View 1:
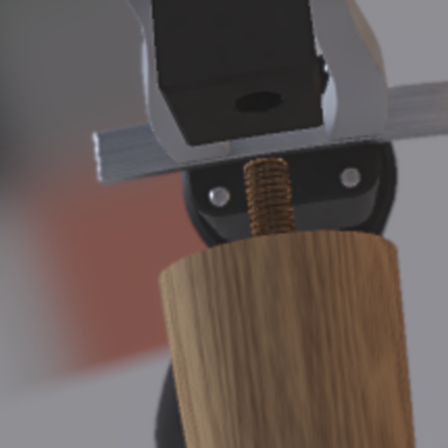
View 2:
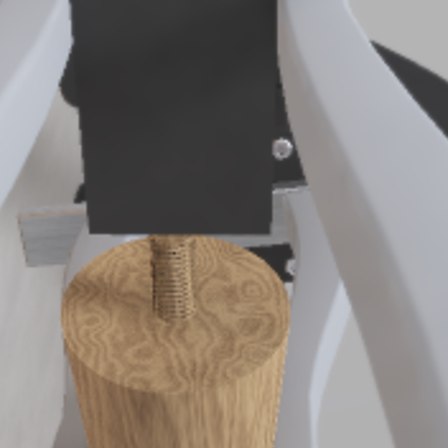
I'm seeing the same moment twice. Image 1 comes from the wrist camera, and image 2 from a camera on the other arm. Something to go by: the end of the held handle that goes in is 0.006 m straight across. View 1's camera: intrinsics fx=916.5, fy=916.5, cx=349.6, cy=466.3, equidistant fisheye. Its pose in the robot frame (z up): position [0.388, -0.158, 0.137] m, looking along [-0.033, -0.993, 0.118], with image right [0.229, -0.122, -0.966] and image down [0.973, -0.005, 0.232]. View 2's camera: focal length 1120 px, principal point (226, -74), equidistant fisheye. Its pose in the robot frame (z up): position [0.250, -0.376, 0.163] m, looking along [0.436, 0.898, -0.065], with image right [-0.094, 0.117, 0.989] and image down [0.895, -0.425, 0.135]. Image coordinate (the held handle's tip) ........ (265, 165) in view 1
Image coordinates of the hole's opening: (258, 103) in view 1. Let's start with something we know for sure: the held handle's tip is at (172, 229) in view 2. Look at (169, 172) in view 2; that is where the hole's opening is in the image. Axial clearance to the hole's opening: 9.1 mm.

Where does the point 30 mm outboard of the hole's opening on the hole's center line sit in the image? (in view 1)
(286, 319)

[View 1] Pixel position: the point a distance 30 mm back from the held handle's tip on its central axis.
(294, 390)

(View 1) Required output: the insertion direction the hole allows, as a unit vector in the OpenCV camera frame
[-0.14, -0.99, 0.02]

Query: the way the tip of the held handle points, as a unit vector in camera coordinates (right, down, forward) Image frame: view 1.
[-0.14, -0.99, 0.02]

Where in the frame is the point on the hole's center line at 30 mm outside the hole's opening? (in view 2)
(175, 343)

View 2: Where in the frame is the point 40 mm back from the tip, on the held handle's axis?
(180, 429)

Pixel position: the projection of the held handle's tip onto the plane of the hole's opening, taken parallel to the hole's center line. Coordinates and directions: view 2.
(170, 172)

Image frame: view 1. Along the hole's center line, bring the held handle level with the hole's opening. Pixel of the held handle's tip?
(257, 103)

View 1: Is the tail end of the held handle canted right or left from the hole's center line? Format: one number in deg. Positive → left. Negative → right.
0

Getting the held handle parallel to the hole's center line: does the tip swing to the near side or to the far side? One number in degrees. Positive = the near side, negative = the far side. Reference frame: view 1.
0

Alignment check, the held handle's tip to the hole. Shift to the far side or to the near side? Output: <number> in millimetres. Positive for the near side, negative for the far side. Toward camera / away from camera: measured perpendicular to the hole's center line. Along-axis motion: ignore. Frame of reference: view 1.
0
